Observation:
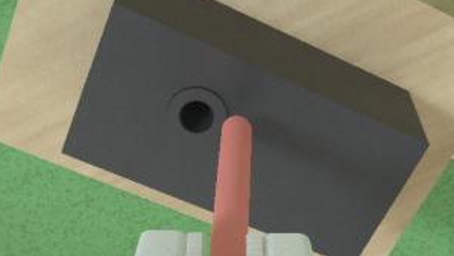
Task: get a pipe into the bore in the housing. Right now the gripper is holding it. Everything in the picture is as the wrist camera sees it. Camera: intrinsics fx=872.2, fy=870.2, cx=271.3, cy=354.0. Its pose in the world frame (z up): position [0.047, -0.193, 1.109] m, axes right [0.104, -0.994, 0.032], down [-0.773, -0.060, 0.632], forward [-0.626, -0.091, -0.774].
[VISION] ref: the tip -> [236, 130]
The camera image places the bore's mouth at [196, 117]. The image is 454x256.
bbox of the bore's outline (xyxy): [179, 101, 213, 133]
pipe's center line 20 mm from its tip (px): [233, 174]
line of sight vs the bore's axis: 24°
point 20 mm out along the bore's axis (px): [193, 161]
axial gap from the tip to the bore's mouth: 6.2 mm
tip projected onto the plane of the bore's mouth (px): [236, 117]
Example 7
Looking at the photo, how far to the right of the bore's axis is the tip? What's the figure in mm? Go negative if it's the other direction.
+8.3
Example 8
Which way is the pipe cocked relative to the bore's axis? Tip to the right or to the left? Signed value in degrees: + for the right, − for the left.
+2
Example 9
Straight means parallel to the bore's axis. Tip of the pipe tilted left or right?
Right
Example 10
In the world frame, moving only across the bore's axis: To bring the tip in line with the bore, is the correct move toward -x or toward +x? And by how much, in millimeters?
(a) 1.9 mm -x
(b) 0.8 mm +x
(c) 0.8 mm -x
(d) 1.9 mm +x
c
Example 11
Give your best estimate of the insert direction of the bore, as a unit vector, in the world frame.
[0.00, 0.00, -1.00]
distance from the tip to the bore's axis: 8.3 mm
